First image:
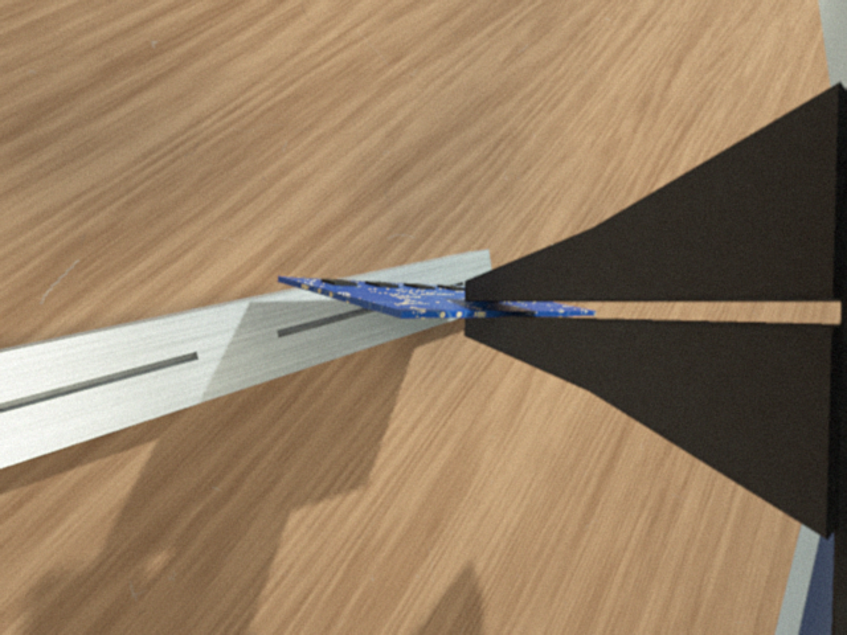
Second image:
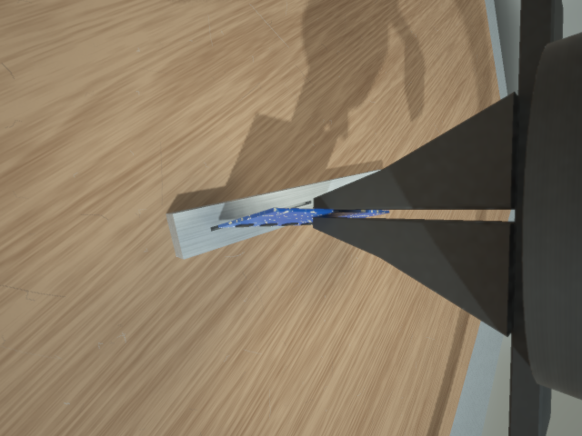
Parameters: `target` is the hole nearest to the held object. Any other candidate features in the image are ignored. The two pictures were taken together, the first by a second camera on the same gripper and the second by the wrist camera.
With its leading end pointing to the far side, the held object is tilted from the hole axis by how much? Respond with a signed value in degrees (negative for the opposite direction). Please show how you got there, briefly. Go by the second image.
If it were straight, the held object would be seen about 38° from end-on
It's seen about 35° from end-on
Its back end leans 38 - 35 = 3° to the near side, so its leading end points to the far side
Answer: 3
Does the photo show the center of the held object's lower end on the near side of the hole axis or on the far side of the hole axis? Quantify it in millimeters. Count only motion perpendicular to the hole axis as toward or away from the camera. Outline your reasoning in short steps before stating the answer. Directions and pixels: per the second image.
The second image: leading end at (277, 224), hole at (268, 213)
The first image: leading end at (387, 284), hole at (384, 305)
Let g be the gap along the axis, d the offset away from the second image's camera, and s the offset downward in the second image
s ≈ 6.6 mm
In the second image it looks 5.7 mm out along the axis: 0.58 g + 0.81 d - 0.03 s = 5.7
In the first image it looks 1.1 mm out along the axis: 0.58 g - 0.81 d + 0.04 s = 1.1
Solving: g = 5.8 mm, d = 3.1 mm
Answer: 3.1 mm to the far side
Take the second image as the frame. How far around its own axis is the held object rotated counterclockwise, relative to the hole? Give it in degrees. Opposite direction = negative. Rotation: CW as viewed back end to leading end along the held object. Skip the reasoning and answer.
-13
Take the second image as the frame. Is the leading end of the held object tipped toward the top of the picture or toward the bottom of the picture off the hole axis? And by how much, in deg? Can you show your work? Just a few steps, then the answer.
Leading end at (277, 224)
50 mm back along its center line: (340, 211)
If it were straight, that would be at (344, 229)
The difference has a component of 18.1 px toward the top of the picture
At about 2.21 px/mm, that's 18.1 / 2.21 = 8.2 mm
Its back end leans asin(8.2 / 50) = 9° that way, so its leading end points toward the bottom of the picture
Answer: 9° down
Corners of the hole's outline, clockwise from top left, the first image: (280, 329), (461, 281), (462, 287), (281, 337)
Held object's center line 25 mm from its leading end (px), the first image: (443, 296)
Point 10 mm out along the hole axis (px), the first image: (402, 305)
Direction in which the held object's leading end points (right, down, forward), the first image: [-0.67, -0.19, 0.72]
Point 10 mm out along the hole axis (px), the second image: (278, 213)
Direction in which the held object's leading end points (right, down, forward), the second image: [-0.61, 0.14, 0.78]
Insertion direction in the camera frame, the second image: [-0.65, -0.02, 0.76]
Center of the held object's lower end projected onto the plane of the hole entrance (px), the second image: (272, 224)
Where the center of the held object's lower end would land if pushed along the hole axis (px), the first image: (377, 284)
